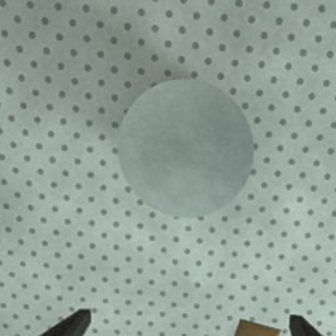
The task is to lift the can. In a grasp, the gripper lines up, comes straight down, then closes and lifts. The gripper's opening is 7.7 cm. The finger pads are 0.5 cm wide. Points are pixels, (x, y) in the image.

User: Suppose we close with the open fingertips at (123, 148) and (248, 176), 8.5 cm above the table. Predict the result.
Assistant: It's held firmly, and lifts cleanly.
